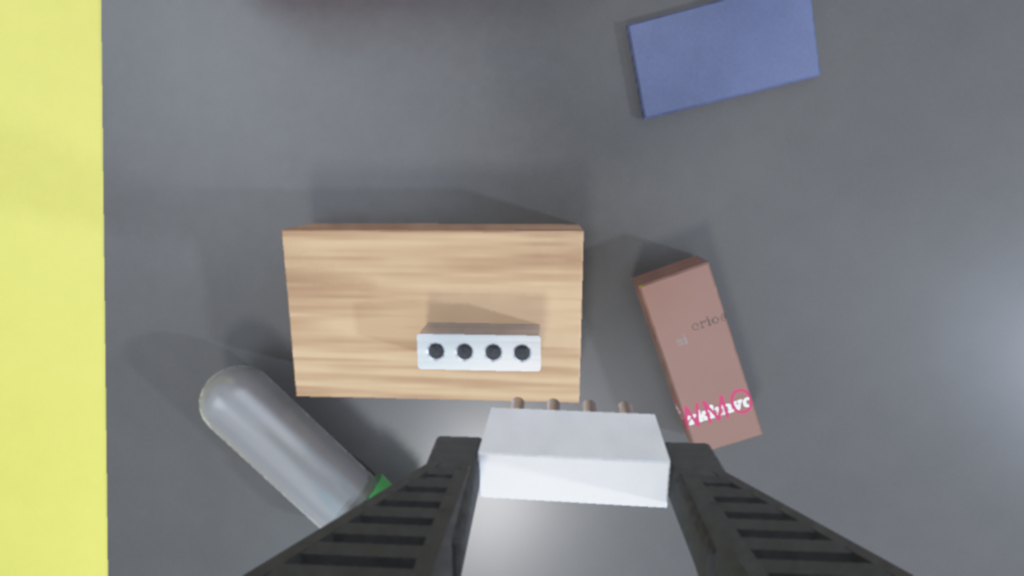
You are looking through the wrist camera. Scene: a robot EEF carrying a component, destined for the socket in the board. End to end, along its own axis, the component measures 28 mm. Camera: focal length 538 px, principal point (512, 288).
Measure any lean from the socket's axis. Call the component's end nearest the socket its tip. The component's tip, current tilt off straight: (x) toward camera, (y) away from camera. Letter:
x

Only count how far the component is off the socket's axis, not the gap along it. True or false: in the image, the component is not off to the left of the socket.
True

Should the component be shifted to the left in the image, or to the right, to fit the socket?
It should be shifted to the left.

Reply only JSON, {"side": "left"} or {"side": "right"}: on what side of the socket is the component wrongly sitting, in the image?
{"side": "right"}

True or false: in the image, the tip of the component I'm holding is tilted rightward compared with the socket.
True

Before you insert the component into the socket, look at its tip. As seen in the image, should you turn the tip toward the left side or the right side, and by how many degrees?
The left side, 2 degrees
